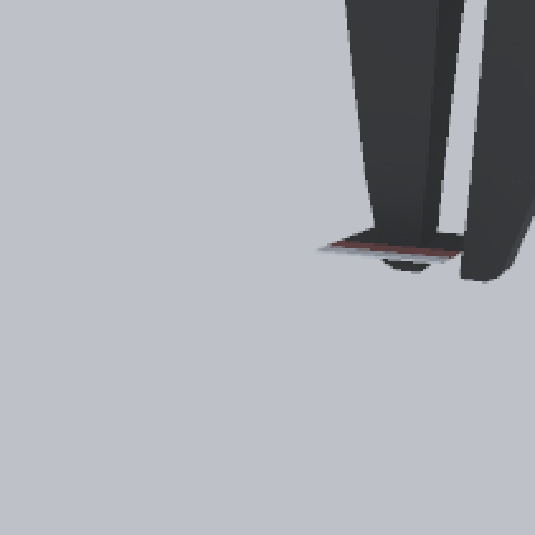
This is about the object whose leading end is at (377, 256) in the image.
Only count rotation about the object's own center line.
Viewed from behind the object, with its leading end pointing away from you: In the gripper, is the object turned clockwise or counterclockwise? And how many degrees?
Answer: 2.5° clockwise

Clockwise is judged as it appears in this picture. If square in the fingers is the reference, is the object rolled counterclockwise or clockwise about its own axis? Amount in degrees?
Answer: 2.5° counterclockwise

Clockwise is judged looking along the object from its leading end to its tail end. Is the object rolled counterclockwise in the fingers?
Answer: yes
